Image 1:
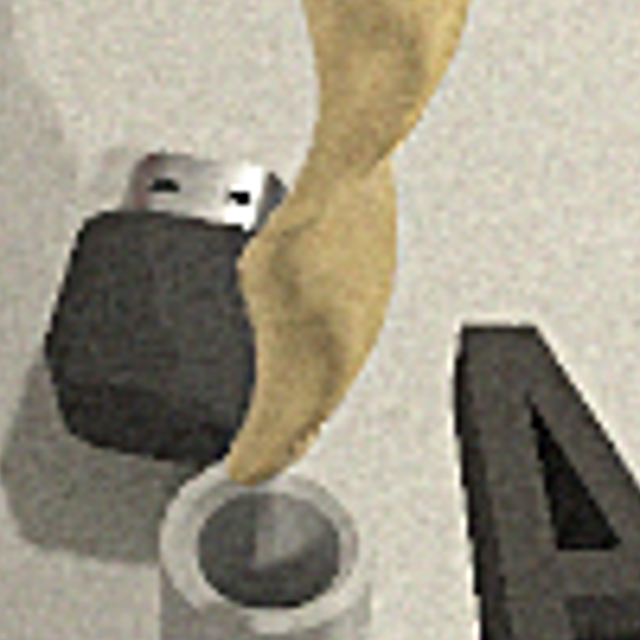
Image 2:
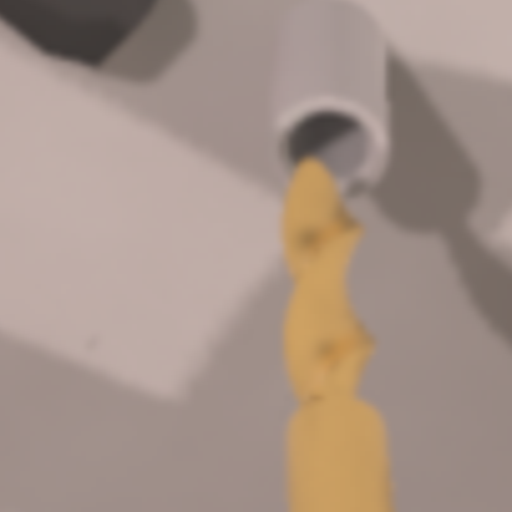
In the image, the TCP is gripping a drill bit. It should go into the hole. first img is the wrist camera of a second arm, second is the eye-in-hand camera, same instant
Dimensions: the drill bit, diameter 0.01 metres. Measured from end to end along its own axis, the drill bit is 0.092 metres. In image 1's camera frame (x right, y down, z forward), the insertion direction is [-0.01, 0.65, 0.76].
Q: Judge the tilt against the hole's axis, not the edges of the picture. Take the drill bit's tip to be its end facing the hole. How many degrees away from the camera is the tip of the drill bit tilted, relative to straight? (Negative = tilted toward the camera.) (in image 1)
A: -2°
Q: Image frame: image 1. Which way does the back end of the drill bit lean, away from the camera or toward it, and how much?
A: Away from the camera, 2 degrees.
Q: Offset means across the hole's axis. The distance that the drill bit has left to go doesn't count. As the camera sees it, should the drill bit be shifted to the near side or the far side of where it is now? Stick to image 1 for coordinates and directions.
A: the near side
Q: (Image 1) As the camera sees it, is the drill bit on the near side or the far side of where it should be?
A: the far side
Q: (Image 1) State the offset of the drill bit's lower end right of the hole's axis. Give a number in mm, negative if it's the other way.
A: 0
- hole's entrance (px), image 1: (269,541)
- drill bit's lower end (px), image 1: (275,439)
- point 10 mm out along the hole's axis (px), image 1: (276,455)
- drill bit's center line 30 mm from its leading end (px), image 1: (352,124)
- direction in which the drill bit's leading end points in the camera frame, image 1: [-0.12, 0.66, 0.74]
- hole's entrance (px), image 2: (328,151)
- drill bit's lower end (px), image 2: (320,193)
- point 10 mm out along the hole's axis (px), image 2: (328,195)
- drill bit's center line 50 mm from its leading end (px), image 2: (335,427)
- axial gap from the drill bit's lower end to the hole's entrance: 10 mm
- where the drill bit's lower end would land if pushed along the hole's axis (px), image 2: (321,147)
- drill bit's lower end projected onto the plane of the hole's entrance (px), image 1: (269,530)
